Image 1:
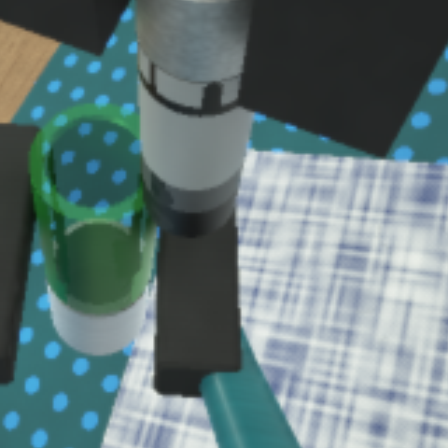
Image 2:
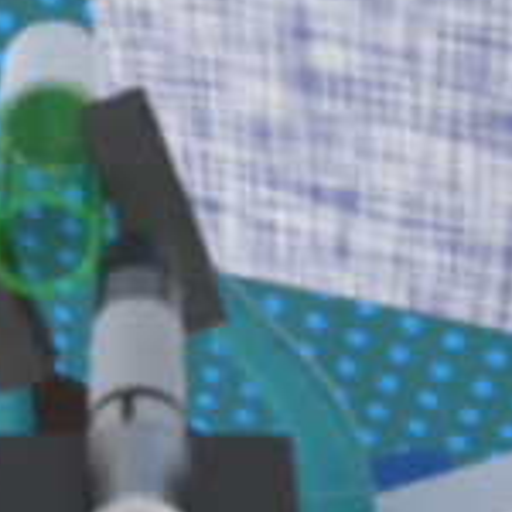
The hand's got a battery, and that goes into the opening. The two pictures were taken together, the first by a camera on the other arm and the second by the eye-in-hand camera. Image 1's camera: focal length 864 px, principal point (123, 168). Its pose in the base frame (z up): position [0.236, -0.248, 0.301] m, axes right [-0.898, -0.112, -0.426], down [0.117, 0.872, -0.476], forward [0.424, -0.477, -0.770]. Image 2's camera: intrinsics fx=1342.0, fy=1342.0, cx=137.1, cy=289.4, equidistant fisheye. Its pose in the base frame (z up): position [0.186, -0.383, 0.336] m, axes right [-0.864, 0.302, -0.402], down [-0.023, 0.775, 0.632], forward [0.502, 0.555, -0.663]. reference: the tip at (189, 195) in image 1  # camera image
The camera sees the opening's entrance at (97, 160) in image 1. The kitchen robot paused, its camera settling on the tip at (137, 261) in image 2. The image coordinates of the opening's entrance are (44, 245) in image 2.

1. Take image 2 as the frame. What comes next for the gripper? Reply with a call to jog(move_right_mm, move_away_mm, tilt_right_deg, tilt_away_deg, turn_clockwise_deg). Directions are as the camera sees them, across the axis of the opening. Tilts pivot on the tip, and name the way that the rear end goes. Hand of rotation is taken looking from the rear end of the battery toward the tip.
jog(-11.9, -0.7, 2, -5, 0)
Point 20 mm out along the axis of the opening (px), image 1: (96, 61)
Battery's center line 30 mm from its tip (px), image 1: (201, 49)
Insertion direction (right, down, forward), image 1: [-0.02, 0.48, 0.88]
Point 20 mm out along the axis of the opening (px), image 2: (38, 341)
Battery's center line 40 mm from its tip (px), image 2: (137, 501)
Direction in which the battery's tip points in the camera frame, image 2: [0.00, -0.64, 0.77]
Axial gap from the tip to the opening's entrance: 3 mm
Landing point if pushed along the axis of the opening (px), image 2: (137, 250)
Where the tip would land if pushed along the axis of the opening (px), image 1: (187, 204)
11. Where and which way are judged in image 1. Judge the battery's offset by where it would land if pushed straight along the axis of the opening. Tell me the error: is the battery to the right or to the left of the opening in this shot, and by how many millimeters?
To the right, 11 millimeters
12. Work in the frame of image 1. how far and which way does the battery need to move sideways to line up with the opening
11 mm left
